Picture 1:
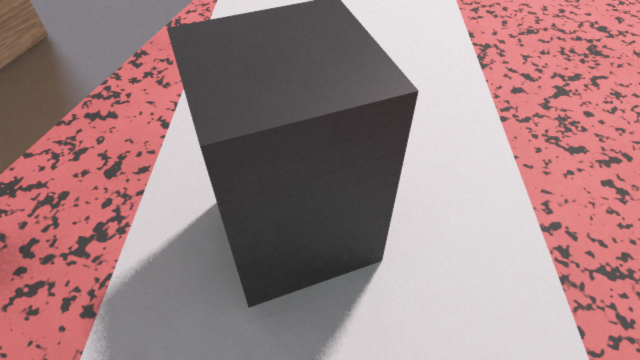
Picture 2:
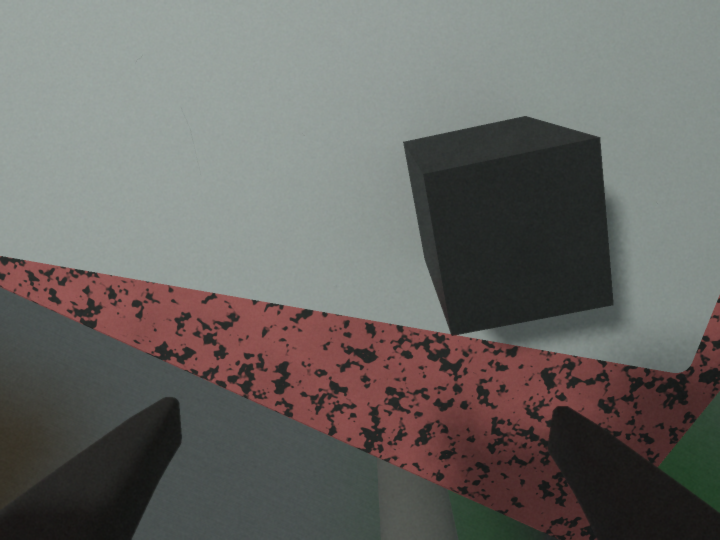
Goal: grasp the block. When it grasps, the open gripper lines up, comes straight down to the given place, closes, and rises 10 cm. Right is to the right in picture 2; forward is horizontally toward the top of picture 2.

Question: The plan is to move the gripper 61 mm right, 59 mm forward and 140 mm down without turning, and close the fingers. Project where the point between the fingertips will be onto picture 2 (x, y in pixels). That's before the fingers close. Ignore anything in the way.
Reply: (513, 101)

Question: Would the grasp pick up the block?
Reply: No.

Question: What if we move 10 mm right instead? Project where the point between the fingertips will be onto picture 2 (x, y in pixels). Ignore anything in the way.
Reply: (412, 426)

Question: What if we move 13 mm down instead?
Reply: (365, 393)
